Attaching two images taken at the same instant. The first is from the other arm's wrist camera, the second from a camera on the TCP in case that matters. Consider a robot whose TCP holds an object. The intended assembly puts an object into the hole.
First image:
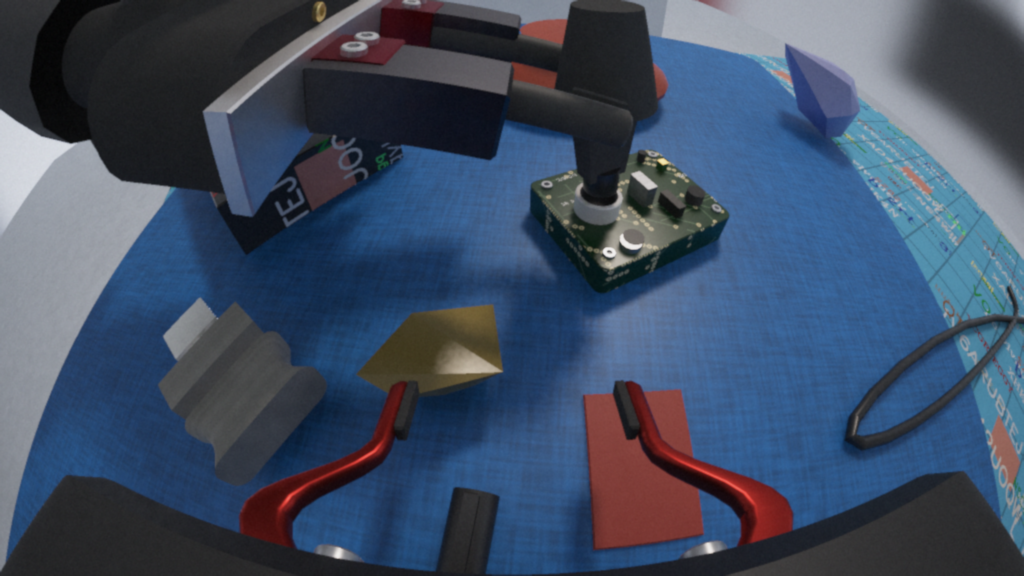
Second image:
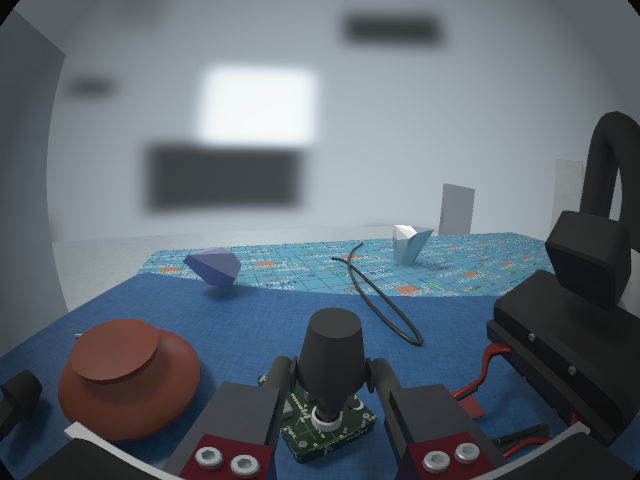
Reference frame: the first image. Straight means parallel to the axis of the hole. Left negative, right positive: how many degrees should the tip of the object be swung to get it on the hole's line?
-4.7°
